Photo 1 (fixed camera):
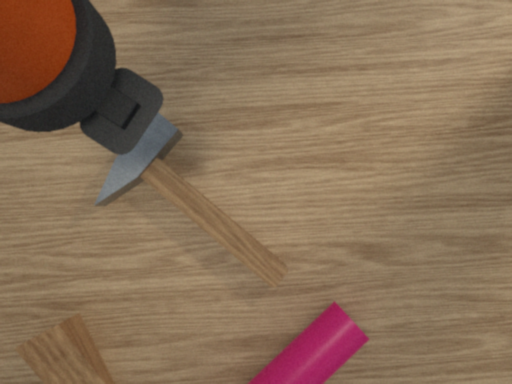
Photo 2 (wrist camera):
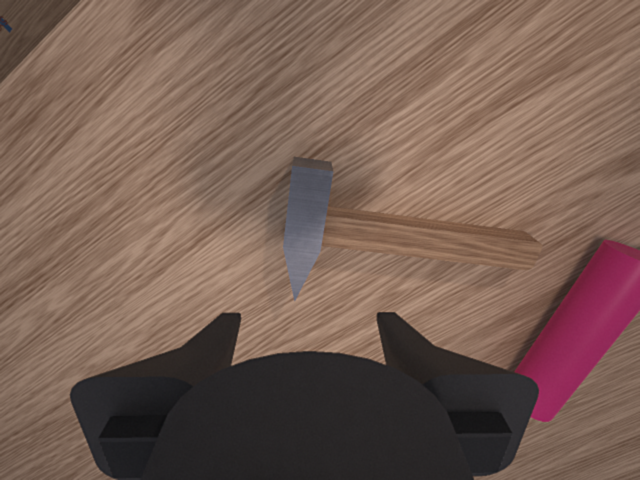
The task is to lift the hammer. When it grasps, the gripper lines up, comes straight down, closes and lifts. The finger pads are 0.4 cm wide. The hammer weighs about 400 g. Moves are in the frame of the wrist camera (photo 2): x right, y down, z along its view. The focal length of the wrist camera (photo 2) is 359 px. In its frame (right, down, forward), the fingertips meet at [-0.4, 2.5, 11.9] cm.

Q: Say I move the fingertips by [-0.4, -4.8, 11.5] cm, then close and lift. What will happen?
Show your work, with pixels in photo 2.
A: Open fingertips: [273, 205] and [342, 206]
Their height above the table: 1.4 cm
Way in: clear.
The fingers overlap it by 1.1 cm from their tips.
Width at the pads: 2.4 cm
Once gripped, the pads press on it about 5° from head-on.
Weight: about 400 g
Center of mass: [317, 222], 1.5 cm horizontally from the middle of where it's gripped
The pads can hold that.
Answer: It's held firmly, and lifts cleanly.
